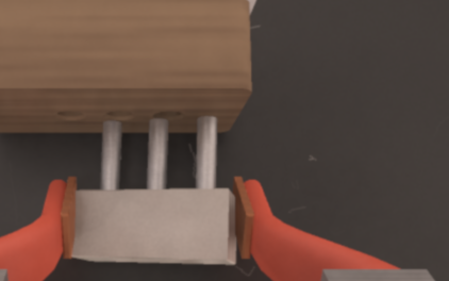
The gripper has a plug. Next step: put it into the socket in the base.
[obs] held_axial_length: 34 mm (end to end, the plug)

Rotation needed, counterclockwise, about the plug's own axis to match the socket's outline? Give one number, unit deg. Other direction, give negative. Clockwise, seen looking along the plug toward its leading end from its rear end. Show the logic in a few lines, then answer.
Across its leading end, its midline runs from (104, 123) to (216, 118)
Matched to the socket, that would run from (101, 118) to (216, 123)
So it's rolled about 17° counterclockwise
Final answer: -17
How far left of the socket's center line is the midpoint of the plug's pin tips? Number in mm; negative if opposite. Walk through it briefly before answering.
Leading end at (159, 121), socket at (119, 115)
Gap along the axis ≈ 0.7 mm
Pushed straight in, it lands at (159, 118)
Its miss has a component of 39.5 px right
Scale that way ≈ 4.1 px/mm
Offset = 39.5 / 4.1 = 9.6 mm
Final answer: -9.6
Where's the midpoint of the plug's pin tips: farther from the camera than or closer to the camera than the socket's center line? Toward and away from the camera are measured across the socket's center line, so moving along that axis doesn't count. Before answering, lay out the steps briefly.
Leading end at (159, 121), socket at (119, 115)
Gap along the axis ≈ 0.7 mm
Pushed straight in, it lands at (159, 118)
Its miss has a component of 2.7 px farther from the camera
Scale that way ≈ 1.14 px/mm
Offset = 2.7 / 1.14 = 2.4 mm
Final answer: farther
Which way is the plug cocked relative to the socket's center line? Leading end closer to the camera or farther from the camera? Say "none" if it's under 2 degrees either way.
none
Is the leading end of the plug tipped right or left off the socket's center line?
right
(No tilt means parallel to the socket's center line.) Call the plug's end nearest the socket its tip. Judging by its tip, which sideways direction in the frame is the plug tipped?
Right
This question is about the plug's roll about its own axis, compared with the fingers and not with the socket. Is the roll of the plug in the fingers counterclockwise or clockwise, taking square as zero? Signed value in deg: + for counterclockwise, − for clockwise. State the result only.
17
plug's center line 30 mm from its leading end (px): (154, 243)
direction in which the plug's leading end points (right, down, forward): [0.04, -0.99, 0.15]
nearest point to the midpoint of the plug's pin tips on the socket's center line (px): (119, 118)
